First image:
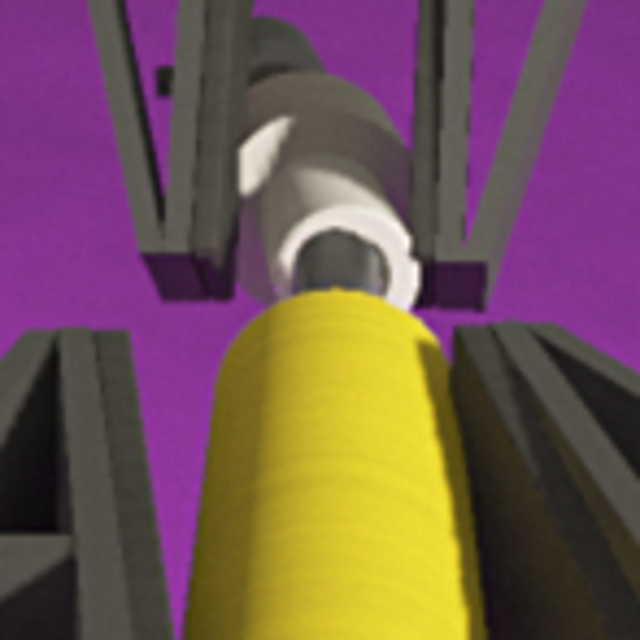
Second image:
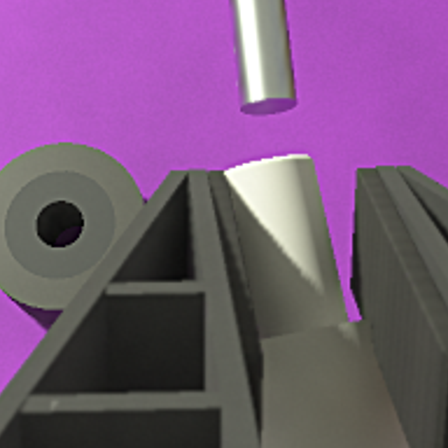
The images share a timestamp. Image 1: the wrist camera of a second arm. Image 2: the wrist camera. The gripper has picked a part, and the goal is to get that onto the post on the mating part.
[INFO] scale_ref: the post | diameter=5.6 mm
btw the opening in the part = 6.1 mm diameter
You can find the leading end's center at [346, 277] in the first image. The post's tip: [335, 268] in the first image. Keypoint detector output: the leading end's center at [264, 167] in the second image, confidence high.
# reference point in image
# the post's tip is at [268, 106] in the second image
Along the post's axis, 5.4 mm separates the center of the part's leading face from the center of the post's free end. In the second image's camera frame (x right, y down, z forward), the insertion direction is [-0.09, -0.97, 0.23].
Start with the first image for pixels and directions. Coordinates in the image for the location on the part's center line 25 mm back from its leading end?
[310, 190]
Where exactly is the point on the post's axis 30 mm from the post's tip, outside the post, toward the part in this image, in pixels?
[336, 135]
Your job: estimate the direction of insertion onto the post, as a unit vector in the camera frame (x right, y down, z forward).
[-0.12, 0.38, -0.92]
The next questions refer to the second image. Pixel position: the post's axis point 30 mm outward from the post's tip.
[304, 417]
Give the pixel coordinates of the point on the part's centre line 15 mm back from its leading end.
[296, 316]
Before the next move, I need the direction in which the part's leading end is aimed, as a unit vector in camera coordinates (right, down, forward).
[-0.19, -0.97, 0.15]
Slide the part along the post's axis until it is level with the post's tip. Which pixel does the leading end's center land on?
[258, 114]
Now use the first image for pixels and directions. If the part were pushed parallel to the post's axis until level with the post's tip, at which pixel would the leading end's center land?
[347, 305]
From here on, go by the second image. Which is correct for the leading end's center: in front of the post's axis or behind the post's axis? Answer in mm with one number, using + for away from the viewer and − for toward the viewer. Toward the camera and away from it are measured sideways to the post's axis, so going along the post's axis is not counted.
2.4
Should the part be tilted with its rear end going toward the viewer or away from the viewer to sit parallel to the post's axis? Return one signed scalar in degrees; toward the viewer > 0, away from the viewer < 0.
5
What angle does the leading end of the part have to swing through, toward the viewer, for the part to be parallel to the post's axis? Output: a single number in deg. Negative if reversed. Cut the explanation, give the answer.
-5
